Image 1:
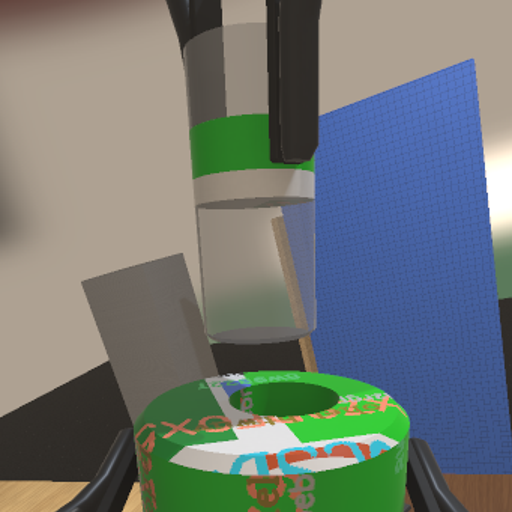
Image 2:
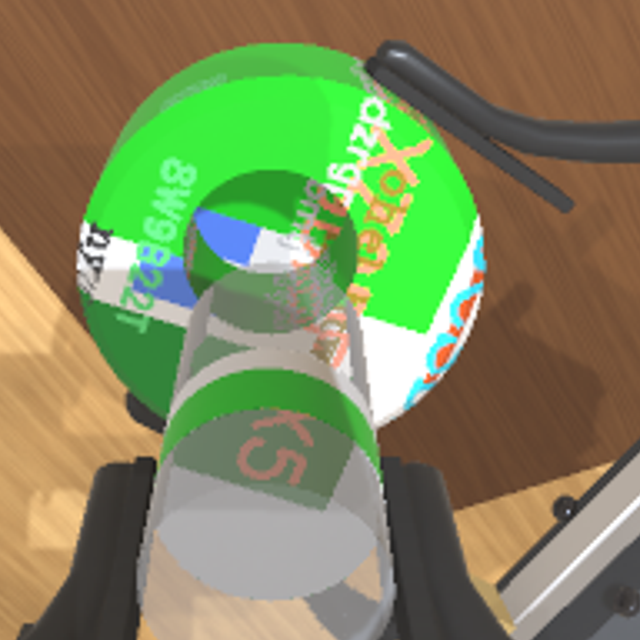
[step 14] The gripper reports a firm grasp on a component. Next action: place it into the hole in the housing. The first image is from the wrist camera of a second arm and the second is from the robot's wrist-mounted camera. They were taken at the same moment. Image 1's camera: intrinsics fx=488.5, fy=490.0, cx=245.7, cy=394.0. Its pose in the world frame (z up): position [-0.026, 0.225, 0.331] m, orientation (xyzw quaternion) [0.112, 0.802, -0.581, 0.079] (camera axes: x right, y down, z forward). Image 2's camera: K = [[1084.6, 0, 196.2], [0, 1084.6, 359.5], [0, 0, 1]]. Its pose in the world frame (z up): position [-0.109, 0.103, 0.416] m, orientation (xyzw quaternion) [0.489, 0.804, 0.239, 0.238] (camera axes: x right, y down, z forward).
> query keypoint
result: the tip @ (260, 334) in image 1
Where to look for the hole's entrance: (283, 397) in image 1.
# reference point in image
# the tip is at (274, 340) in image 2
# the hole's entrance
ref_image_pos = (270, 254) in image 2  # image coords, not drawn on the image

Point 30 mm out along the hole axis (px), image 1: (281, 248)
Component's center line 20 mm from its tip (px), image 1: (255, 225)
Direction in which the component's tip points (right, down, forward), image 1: [0.05, 0.96, 0.28]
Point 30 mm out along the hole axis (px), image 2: (271, 358)
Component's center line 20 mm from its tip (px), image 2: (270, 423)
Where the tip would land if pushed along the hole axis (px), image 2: (273, 294)
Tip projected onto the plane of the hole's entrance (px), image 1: (262, 403)

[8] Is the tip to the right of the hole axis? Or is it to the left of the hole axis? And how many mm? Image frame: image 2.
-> Right, 0.3 mm

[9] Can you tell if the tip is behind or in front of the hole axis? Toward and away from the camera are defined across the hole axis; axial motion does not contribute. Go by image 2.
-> Behind
